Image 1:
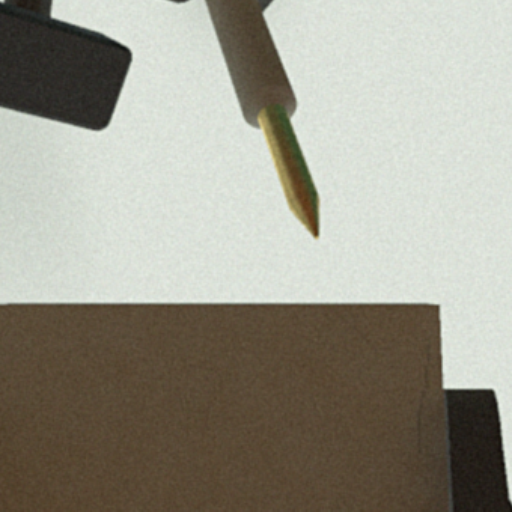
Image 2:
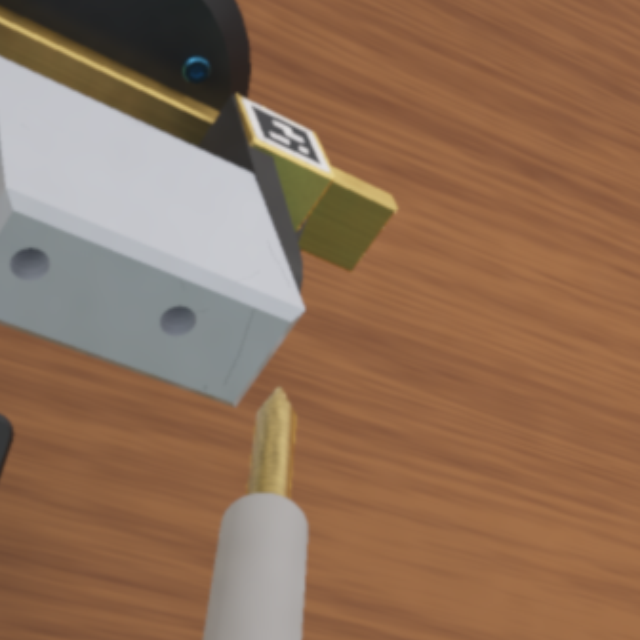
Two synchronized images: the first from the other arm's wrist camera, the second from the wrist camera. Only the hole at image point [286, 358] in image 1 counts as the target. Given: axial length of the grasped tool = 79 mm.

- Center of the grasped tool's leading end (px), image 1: (317, 238)
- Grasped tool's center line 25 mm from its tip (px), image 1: (275, 124)
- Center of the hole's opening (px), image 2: (178, 321)
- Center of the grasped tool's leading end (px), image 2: (279, 389)
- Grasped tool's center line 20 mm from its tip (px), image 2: (269, 480)
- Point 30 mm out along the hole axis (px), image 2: (215, 463)
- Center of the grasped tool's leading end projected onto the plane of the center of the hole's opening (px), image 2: (234, 254)
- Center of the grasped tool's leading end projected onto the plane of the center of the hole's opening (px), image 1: (303, 427)
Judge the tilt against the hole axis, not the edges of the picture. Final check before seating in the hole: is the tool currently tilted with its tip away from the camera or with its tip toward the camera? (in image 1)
It is tilted with its tip 2° toward the camera.
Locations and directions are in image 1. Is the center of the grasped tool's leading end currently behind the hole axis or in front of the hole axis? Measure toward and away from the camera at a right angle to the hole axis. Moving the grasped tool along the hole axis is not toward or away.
Behind
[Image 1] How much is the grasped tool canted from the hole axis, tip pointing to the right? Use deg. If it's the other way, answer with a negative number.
+17
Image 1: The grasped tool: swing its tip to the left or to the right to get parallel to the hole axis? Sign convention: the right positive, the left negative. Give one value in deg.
-17
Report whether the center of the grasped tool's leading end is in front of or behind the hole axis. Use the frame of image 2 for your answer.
In front
